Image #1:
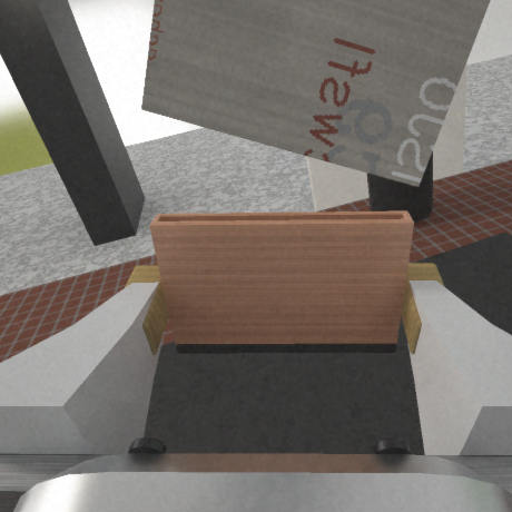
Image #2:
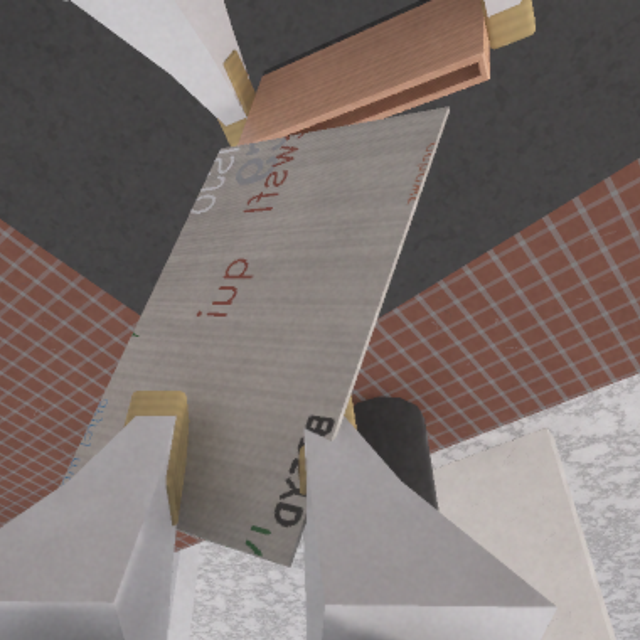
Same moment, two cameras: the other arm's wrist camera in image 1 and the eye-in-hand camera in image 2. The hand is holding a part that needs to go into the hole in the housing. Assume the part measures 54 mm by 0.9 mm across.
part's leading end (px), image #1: (284, 149)
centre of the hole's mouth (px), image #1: (281, 216)
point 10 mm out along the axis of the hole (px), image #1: (279, 174)
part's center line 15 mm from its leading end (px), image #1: (306, 64)
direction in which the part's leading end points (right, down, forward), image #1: [-0.26, 0.89, 0.37]
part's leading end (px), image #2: (321, 131)
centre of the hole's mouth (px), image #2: (351, 117)
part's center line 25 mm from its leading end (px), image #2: (279, 229)
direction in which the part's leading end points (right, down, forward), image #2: [0.36, -0.89, 0.29]
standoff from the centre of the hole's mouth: 17.7 mm
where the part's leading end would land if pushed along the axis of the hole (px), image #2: (331, 86)
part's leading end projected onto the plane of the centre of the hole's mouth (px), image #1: (287, 233)

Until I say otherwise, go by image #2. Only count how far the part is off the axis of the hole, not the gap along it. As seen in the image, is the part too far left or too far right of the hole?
Too far left

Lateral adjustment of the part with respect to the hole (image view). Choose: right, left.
Right

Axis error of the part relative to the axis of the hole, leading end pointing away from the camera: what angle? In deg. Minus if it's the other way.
-16

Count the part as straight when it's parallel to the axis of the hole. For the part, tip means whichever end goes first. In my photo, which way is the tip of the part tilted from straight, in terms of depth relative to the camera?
Toward the camera

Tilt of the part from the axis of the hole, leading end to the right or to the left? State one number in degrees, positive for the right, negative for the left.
9

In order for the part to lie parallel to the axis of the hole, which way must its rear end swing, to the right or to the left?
right

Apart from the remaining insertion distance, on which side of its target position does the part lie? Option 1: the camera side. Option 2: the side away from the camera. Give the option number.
1

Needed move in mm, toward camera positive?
-6.2 mm

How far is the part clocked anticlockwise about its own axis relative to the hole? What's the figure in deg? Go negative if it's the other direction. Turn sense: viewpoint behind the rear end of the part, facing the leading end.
0

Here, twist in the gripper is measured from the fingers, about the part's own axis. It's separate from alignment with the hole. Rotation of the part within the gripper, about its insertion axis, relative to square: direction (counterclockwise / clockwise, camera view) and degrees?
counterclockwise, 31°

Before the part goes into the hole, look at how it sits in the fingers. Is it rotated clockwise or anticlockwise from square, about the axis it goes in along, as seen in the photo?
It's rotated anticlockwise from square.

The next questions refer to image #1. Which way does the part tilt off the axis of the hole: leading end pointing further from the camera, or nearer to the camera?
nearer

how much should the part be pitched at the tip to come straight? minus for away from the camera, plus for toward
-8°
